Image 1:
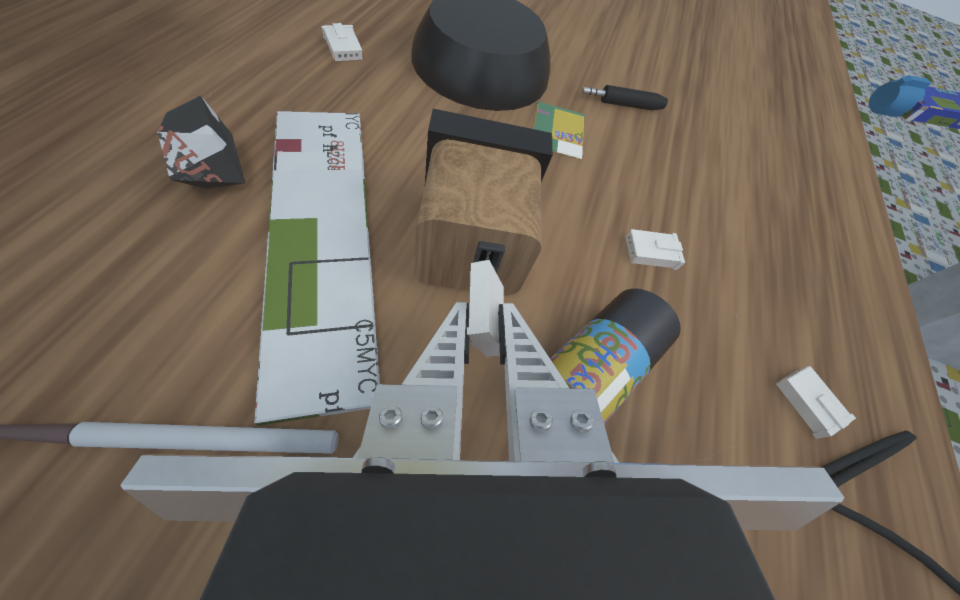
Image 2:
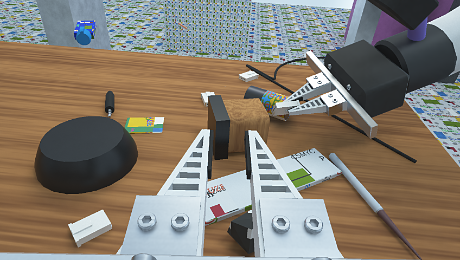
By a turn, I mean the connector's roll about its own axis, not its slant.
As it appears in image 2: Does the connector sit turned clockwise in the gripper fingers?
Yes
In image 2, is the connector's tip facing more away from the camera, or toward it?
Toward
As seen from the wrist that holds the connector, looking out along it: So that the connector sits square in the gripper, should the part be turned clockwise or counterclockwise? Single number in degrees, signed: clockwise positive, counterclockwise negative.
20
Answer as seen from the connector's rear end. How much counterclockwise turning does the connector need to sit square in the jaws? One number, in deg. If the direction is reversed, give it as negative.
-20
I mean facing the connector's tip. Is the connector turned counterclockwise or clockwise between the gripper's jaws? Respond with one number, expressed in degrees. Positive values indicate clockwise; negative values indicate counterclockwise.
20
